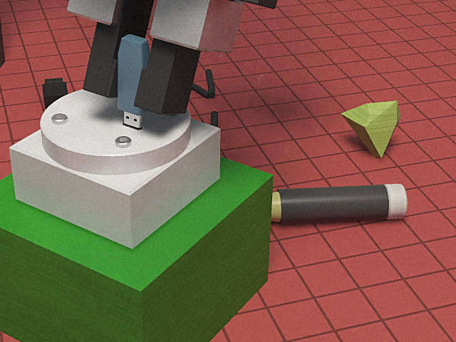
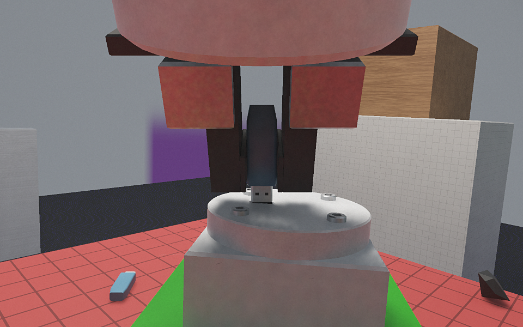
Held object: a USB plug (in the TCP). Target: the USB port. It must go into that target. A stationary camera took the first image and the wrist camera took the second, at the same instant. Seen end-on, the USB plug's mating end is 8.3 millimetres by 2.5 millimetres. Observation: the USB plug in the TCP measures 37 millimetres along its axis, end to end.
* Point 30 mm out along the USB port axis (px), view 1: (129, 56)
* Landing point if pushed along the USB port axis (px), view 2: (261, 202)
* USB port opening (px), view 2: (261, 202)
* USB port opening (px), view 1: (132, 125)
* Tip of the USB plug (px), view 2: (261, 201)
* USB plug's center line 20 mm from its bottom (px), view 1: (133, 79)
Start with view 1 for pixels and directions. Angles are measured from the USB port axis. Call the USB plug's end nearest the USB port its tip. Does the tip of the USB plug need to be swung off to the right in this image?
Yes.
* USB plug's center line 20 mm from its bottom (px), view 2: (261, 150)
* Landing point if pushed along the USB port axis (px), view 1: (133, 125)
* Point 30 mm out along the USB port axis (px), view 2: (265, 124)
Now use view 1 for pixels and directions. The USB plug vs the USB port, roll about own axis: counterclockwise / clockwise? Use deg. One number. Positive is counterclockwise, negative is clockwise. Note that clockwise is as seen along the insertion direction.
5
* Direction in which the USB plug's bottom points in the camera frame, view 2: [0.00, 0.99, 0.16]
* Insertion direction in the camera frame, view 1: [-0.02, 0.85, 0.53]
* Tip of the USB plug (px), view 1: (133, 124)
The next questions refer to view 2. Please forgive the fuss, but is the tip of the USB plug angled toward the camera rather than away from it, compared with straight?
No
